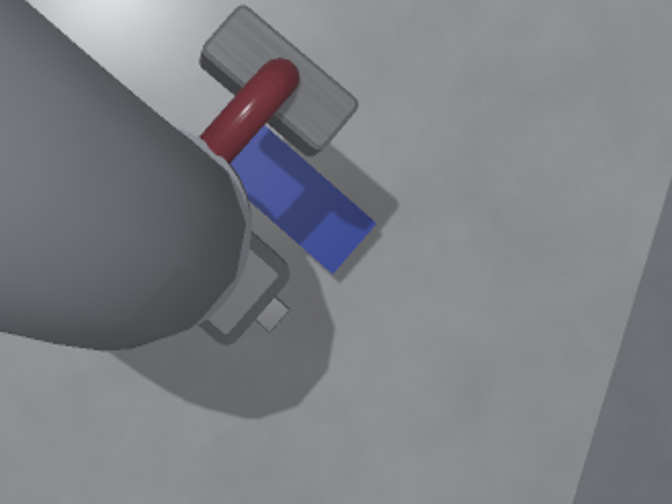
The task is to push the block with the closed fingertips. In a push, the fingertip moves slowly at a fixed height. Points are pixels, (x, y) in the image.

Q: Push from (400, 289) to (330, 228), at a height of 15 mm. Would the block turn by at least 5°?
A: No
